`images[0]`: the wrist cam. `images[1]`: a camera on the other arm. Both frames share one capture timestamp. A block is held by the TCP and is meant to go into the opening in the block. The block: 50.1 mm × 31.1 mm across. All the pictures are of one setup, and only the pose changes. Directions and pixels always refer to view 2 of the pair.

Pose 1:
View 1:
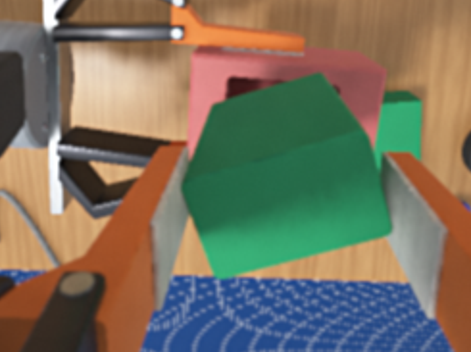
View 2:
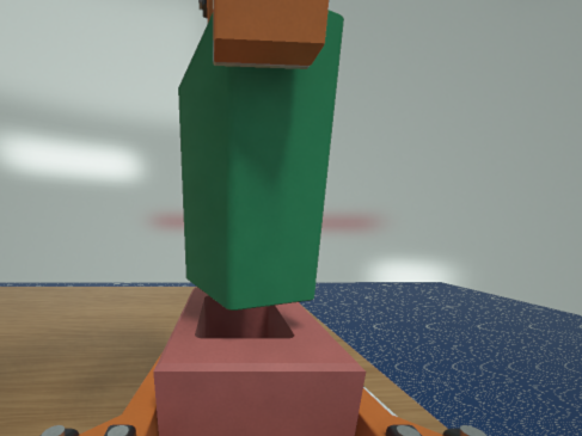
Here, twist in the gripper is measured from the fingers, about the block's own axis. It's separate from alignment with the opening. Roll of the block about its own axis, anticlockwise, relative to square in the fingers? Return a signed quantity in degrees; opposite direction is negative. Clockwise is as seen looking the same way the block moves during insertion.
18

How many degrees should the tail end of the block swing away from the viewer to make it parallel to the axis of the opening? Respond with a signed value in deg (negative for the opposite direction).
0

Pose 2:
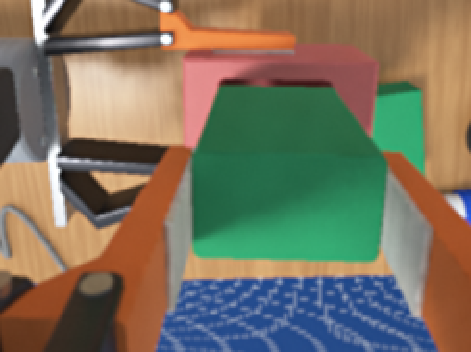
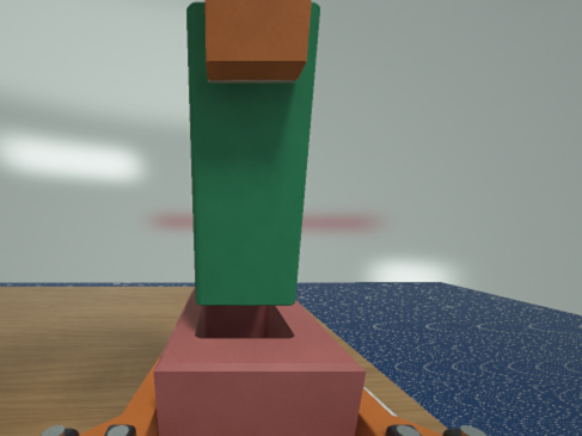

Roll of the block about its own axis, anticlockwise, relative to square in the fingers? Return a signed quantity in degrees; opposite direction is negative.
0

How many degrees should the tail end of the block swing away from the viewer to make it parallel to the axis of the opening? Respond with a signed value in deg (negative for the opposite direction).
0
